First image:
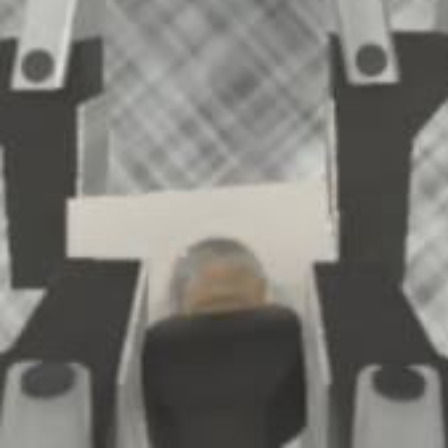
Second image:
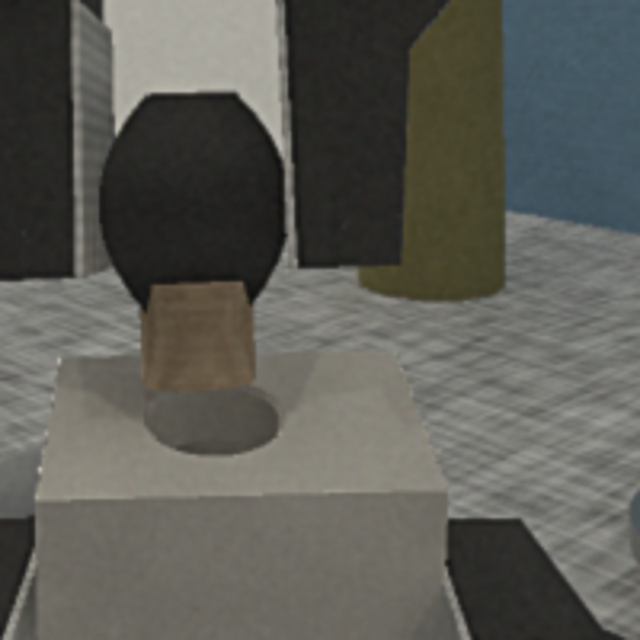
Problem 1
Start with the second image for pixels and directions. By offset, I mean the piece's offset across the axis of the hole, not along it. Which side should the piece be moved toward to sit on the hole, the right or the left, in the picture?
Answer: right

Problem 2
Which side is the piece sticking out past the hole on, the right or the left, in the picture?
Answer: left

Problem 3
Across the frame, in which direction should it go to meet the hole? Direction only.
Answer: right

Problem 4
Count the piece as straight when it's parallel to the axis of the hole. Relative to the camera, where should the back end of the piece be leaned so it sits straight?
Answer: Toward the camera

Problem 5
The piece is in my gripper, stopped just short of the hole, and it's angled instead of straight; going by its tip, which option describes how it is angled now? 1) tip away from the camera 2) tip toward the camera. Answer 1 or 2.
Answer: 2

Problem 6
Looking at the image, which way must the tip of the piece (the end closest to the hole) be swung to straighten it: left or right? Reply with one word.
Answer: left

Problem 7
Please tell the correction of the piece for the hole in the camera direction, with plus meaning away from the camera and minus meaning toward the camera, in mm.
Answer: -1.0 mm

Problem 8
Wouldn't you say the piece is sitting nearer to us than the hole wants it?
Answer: No

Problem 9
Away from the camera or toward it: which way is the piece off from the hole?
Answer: away
